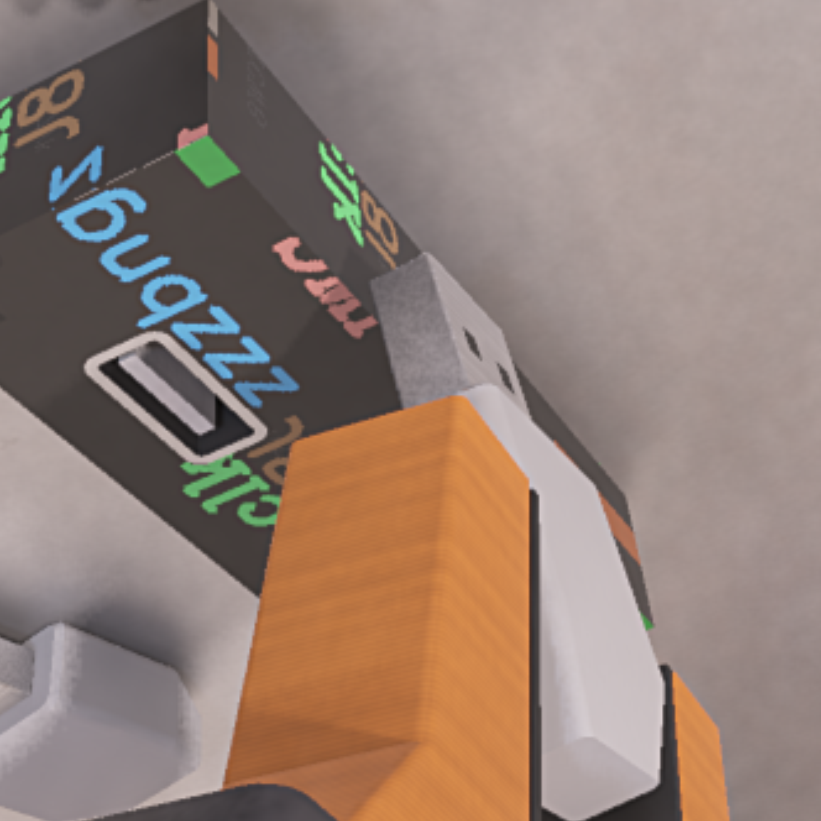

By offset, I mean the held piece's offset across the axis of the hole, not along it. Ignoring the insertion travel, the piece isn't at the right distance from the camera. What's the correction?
Move it farther from the camera.
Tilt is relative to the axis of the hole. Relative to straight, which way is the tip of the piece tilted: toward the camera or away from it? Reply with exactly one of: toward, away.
toward
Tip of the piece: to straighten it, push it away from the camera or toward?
Away
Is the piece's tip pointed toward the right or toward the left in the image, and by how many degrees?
Toward the left, 9°
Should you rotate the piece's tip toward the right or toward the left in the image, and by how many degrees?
Toward the right, 9°
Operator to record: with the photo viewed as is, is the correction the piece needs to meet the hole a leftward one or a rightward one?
Leftward
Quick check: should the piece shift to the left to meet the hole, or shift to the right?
It should shift to the left.
